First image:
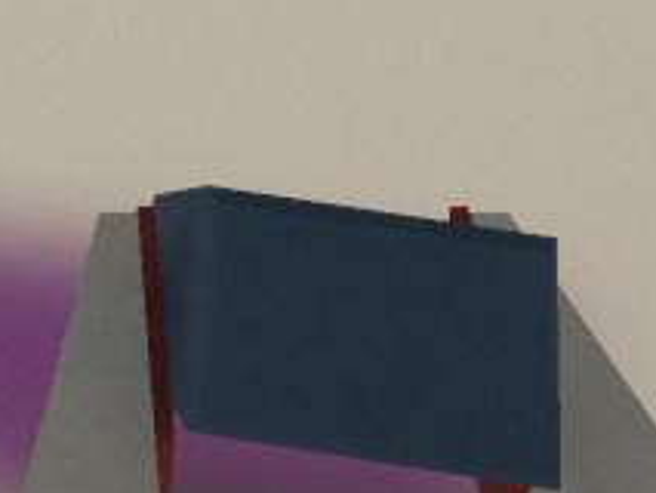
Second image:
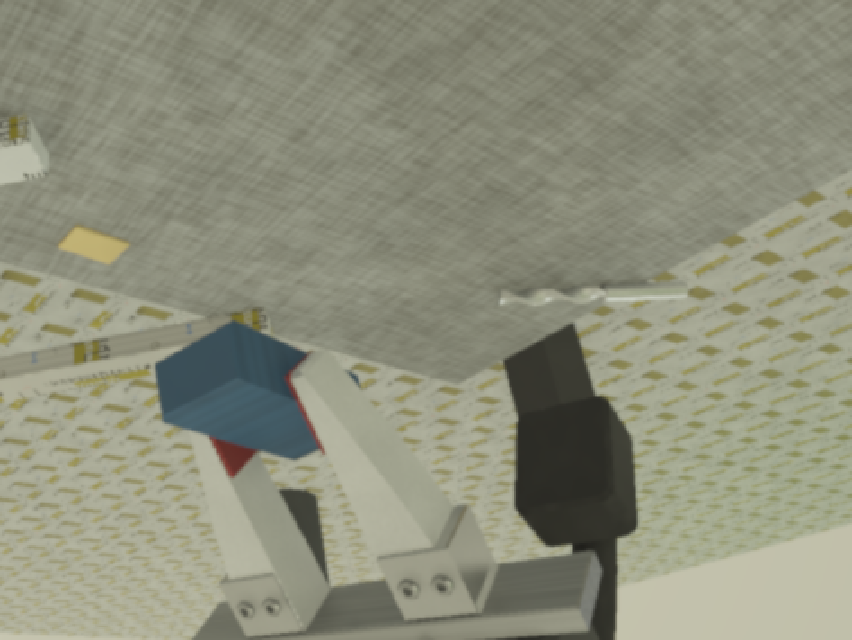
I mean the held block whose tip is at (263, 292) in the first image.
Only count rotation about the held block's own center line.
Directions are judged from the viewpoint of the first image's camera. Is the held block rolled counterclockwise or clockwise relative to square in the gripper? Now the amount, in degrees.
Clockwise, 8 degrees
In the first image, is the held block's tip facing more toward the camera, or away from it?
Away
